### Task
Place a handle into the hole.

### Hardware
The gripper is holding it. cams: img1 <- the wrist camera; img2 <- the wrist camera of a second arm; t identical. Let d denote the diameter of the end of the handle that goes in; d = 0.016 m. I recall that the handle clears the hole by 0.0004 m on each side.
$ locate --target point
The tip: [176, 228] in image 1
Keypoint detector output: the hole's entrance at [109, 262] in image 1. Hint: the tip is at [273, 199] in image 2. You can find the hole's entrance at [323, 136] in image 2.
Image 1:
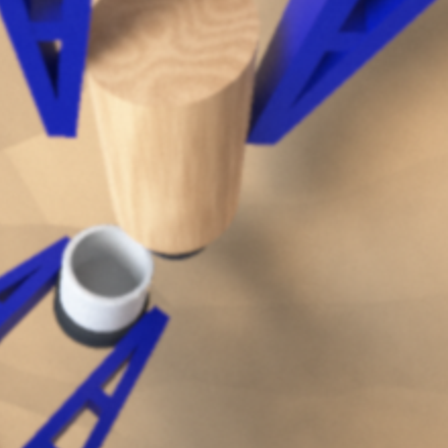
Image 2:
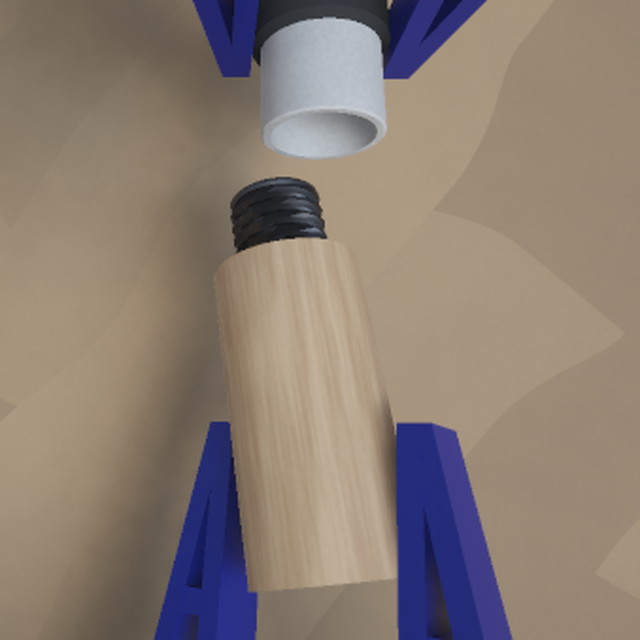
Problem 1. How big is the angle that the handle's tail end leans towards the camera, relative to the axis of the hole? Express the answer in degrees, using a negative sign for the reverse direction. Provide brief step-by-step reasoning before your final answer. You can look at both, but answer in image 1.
Tip at [176, 228]
50 mm back along its center line: [169, 79]
If it were straight, that would be at [240, 55]
The difference has a component of 34.4 px nearer to the camera
At about 5.21 px/mm, that's 34.4 / 5.21 = 6.6 mm
Its tail end leans asin(6.6 / 50) = 8° that way, so its tip points further from the camera
=> 8
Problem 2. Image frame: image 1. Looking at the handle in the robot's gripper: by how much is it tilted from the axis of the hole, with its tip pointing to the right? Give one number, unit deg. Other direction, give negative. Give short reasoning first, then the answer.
Tip at [176, 228]
50 mm back along its center line: [169, 79]
If it were straight, that would be at [240, 55]
The difference has a component of 61.0 px to the left
At about 6.86 px/mm, that's 61.0 / 6.86 = 8.9 mm
Its tail end leans asin(8.9 / 50) = 10° that way, so its tip points to the right
=> 10
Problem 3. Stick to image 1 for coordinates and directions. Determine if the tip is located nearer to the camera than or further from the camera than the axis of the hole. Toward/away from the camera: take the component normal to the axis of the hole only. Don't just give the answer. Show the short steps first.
Image 1: tip at [176, 228], hole at [109, 262]
Image 2: tip at [273, 199], hole at [323, 136]
Let g be the gap along the axis, d the offset away from image 1's camera, and s the offset to the right in image 1
s ≈ 11.5 mm
In image 1 it looks 10.1 mm out along the axis: 0.48 g + 0.88 d - 0.07 s = 10.1
In image 2 it looks 10.4 mm out along the axis: 0.91 g + 0.4 d + 0.1 s = 10.4
Solving: g = 6.2 mm, d = 9.0 mm
=> Further
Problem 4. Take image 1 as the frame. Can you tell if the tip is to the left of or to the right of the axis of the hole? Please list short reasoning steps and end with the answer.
Tip at [176, 228], hole at [109, 262]
Gap along the axis ≈ 6.1 mm
Pushed straight in, it lands at [170, 242]
Its miss has a component of 53.2 px to the right
Scale that way ≈ 4.63 px/mm
Offset = 53.2 / 4.63 = 11.5 mm
=> Right
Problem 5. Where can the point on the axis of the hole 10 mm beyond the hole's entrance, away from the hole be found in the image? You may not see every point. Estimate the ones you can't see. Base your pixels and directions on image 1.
[114, 240]
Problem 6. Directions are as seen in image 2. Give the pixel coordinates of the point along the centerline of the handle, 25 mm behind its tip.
[295, 334]
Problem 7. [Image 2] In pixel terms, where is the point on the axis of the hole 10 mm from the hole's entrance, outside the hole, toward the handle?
[325, 195]
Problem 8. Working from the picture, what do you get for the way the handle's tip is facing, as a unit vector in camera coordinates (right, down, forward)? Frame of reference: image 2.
[-0.09, -0.88, 0.46]
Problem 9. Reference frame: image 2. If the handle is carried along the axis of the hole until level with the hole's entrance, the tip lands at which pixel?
[273, 167]
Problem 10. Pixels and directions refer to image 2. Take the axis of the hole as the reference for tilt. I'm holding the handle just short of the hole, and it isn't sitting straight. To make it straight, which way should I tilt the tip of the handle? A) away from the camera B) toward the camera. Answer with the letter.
B
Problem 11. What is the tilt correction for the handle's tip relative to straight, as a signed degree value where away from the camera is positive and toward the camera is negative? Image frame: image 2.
-10°
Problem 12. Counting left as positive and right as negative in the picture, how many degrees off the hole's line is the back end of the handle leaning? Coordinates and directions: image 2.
-8°
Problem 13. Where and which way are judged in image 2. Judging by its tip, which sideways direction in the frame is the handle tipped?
Left
